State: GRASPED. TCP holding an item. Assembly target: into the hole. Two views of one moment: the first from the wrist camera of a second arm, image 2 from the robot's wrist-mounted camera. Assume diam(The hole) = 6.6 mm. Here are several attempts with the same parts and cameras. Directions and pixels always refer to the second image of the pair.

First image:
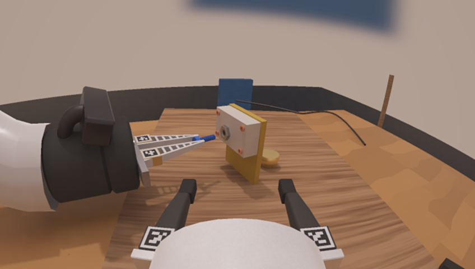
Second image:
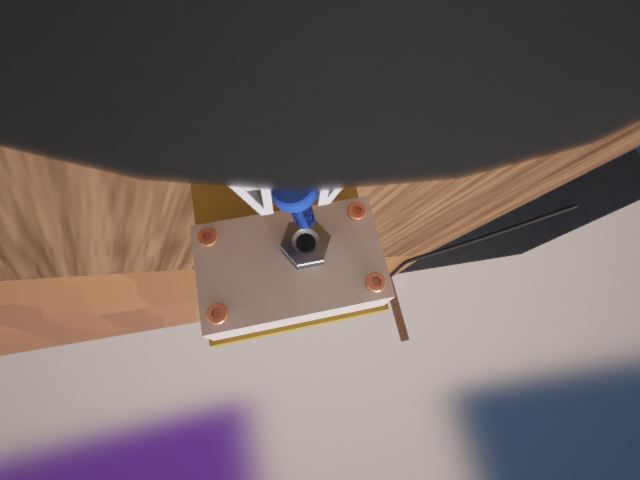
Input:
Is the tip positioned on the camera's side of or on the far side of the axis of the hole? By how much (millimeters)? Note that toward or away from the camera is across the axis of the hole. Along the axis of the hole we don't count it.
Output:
Far side, 3 mm
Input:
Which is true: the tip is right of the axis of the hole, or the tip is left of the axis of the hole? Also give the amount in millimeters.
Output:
Left, 1 mm
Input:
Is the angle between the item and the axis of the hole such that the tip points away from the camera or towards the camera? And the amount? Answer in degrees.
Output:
Away, 3°
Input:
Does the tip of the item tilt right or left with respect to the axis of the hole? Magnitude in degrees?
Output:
Right, 9°

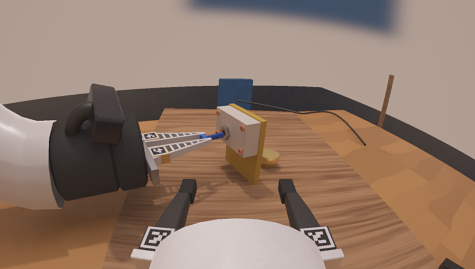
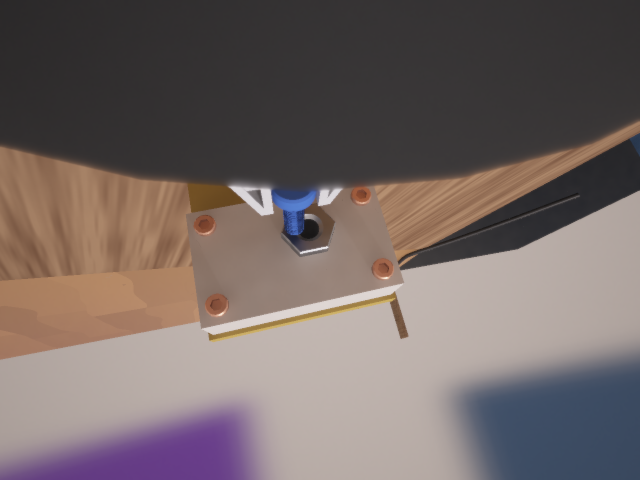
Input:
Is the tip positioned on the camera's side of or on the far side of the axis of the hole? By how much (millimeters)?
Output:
Camera's side, 1 mm
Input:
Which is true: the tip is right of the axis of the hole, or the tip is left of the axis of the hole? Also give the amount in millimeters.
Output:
Left, 4 mm
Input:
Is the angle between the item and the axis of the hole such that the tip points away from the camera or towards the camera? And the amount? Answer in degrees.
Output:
Towards, 4°
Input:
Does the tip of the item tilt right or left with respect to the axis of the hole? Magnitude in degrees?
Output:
Right, 1°

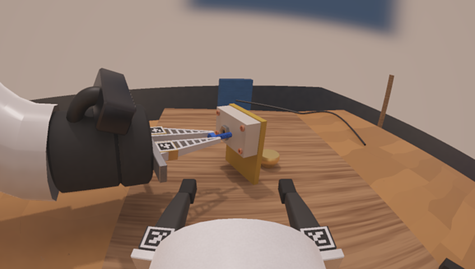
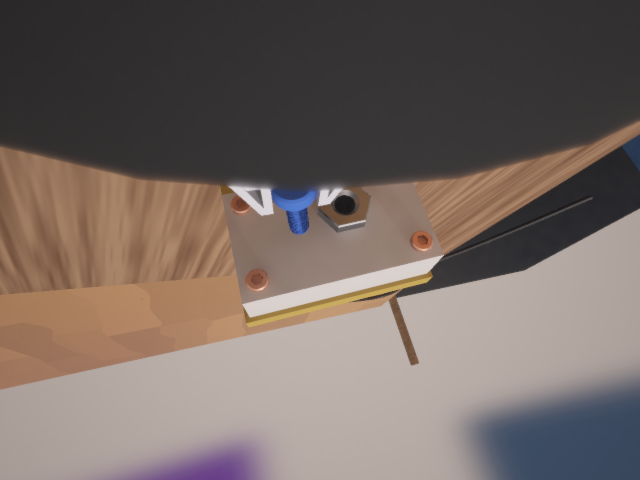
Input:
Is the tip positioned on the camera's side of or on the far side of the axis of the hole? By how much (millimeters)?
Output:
Camera's side, 10 mm
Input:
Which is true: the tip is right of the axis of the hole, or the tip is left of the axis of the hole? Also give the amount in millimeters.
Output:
Left, 13 mm
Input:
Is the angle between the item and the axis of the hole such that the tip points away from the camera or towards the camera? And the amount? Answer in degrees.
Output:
Away, 1°
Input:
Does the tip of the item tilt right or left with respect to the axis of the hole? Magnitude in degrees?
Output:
Right, 3°

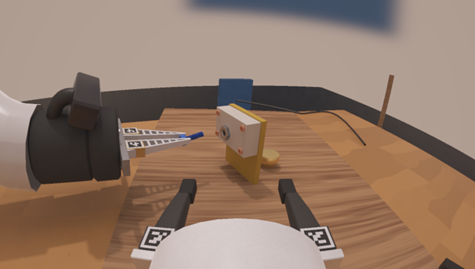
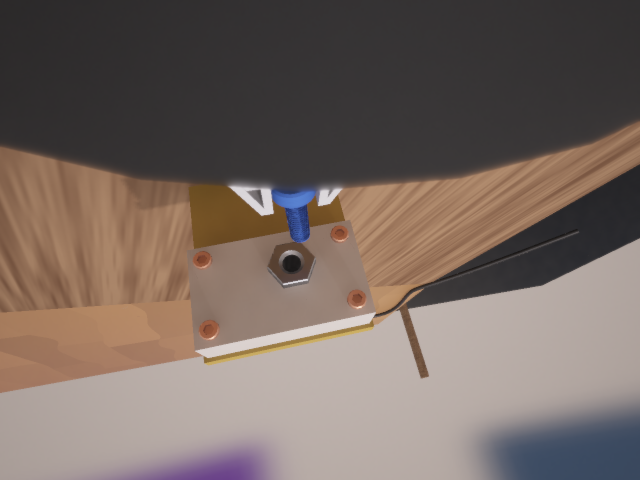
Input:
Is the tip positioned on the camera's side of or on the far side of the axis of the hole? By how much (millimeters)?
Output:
Camera's side, 1 mm
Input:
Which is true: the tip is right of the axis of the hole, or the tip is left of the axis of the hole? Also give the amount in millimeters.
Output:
Right, 4 mm
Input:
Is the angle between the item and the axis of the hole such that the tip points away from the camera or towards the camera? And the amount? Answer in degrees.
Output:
Towards, 8°
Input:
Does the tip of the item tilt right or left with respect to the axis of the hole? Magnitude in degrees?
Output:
Right, 3°

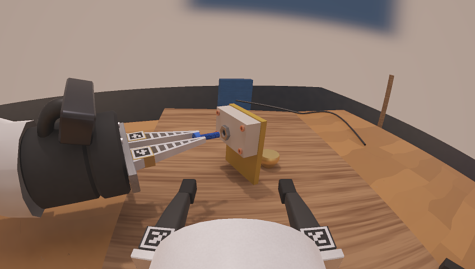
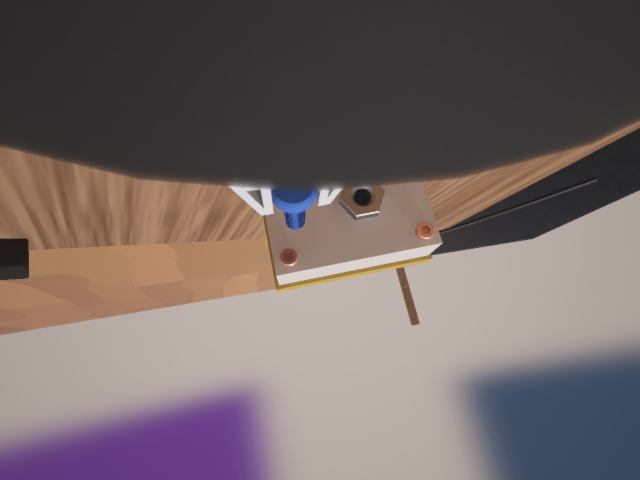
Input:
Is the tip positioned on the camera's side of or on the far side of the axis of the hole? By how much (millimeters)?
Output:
Camera's side, 22 mm
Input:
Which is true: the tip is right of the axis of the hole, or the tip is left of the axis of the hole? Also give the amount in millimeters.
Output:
Left, 20 mm
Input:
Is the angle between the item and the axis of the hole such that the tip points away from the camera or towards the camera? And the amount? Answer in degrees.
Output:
0°
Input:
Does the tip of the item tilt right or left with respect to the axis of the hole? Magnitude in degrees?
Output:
0°

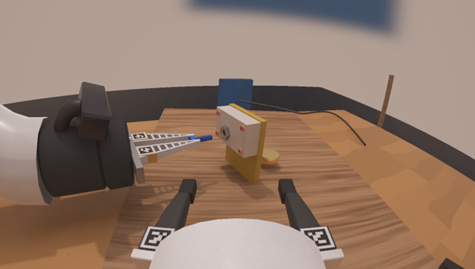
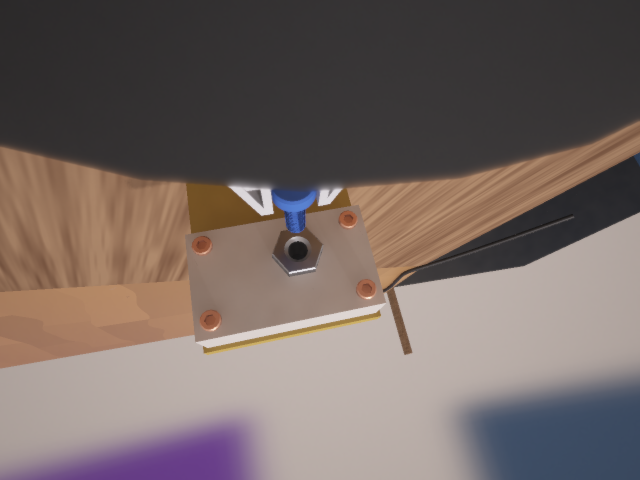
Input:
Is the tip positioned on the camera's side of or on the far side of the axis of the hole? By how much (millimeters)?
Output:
Far side, 3 mm
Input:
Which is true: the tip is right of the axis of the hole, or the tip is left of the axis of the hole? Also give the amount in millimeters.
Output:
Left, 1 mm
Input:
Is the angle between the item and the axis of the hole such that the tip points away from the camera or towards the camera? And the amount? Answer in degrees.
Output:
0°
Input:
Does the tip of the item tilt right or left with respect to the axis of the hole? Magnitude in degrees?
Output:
Right, 2°
